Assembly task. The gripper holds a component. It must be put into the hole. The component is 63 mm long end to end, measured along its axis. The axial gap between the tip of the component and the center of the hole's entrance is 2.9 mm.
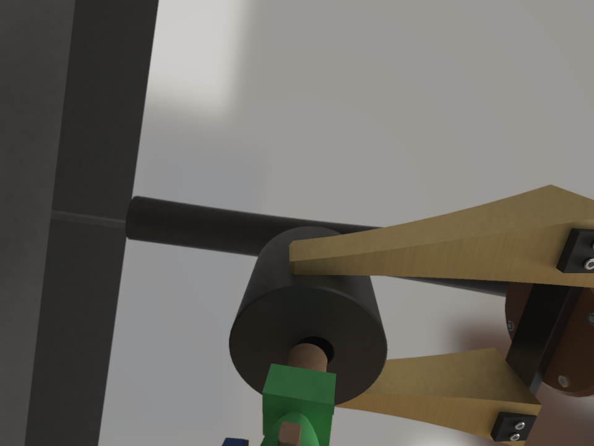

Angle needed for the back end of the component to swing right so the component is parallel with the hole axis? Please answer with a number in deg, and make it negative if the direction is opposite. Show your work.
Tip at (308, 357)
30 mm back along its center line: (294, 430)
If it were straight, that would be at (304, 431)
The difference has a component of 10.3 px left
At about 3.22 px/mm, that's 10.3 / 3.22 = 3.2 mm
Its back end leans asin(3.2 / 30) = 6° that way, so its tip points right
Answer: 6
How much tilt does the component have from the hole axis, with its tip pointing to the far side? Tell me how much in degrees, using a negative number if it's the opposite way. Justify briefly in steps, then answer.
If it were straight, the component would be seen about 45° from end-on
It's seen about 46° from end-on
Its back end leans 46 - 45 = 1° to the far side, so its tip points to the near side
Answer: -1
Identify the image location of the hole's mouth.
(314, 352)
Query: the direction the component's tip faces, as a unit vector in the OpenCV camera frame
[0.16, -0.39, 0.91]
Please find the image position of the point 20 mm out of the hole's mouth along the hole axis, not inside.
(313, 395)
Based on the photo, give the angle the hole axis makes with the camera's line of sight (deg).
44
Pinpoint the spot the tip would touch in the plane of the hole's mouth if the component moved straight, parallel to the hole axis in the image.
(308, 352)
